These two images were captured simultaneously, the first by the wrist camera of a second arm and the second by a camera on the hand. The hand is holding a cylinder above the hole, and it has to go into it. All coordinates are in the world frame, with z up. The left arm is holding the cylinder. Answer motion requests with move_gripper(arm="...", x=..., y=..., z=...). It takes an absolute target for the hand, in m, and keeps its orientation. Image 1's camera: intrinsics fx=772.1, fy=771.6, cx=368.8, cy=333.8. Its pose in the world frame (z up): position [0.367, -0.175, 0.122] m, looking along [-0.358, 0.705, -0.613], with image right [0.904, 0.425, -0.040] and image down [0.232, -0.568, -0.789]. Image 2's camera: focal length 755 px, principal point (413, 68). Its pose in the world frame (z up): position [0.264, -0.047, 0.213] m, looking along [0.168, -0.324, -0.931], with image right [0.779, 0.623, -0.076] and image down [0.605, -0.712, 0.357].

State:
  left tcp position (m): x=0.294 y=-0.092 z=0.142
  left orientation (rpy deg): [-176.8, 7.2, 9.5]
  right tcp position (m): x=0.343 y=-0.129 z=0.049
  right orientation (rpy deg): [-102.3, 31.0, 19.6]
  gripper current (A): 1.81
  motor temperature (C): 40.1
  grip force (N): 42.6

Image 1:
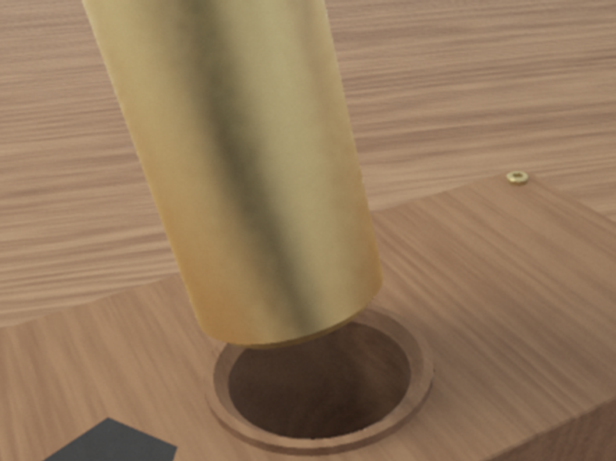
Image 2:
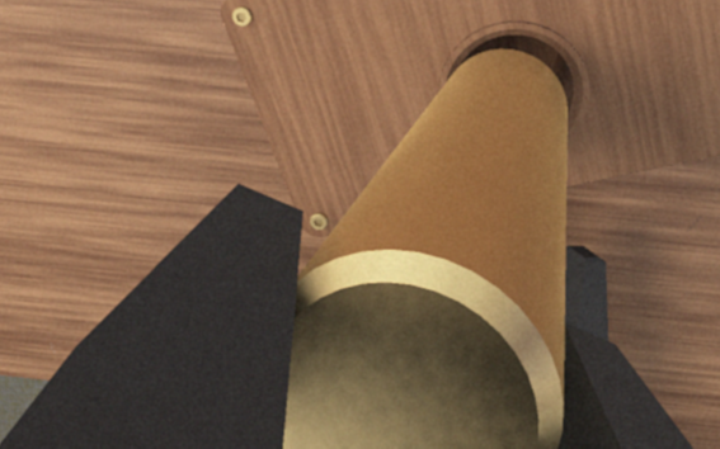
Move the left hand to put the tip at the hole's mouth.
move_gripper(arm="left", x=0.297, y=-0.091, z=0.131)
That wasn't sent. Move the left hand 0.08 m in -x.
move_gripper(arm="left", x=0.214, y=-0.092, z=0.142)
